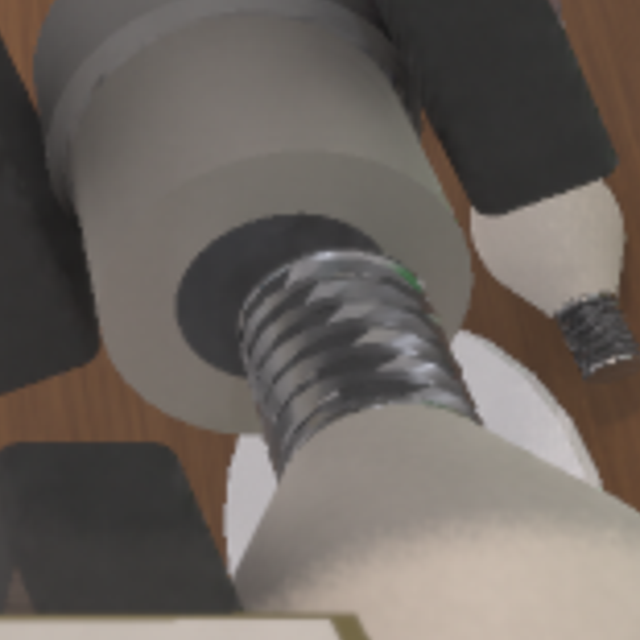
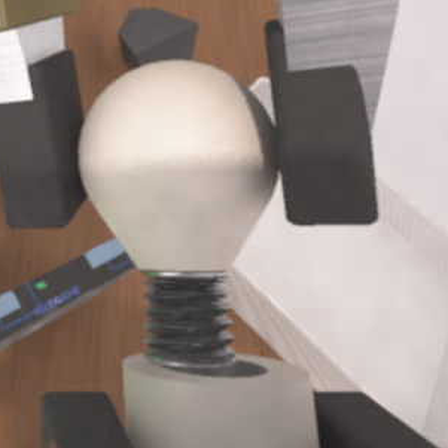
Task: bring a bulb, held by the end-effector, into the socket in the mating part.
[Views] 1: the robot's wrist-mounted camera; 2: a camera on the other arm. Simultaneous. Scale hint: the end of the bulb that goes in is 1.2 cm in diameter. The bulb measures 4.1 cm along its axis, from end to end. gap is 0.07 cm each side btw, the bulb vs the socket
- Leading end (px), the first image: (331, 316)
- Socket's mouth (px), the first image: (284, 299)
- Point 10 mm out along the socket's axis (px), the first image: (329, 436)
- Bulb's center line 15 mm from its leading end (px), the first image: (407, 534)
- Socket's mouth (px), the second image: (211, 366)
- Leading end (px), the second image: (189, 361)
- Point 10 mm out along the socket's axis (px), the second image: (205, 286)
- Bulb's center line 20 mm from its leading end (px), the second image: (178, 209)
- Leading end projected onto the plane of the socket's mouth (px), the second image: (189, 362)
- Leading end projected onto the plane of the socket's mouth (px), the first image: (330, 314)

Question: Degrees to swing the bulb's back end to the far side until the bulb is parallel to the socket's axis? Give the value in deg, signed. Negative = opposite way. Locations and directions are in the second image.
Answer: 0

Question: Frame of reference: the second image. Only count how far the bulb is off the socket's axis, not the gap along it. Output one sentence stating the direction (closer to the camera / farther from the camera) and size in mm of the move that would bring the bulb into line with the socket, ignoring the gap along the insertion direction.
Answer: Move it 1.5 mm closer to the camera.

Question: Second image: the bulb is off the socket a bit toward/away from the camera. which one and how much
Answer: away, 1.5 mm

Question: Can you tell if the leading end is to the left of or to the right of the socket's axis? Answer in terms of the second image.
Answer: Left

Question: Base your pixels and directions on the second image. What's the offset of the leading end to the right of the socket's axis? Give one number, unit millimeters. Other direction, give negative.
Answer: -2.8

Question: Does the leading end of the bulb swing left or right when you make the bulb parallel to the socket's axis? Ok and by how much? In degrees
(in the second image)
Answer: 0 deg

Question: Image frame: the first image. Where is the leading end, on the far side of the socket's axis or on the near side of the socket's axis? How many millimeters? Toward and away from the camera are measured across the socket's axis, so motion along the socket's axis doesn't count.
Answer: 2.2 mm to the far side

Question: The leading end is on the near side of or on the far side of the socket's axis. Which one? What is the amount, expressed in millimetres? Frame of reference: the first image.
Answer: 2.2 mm to the far side
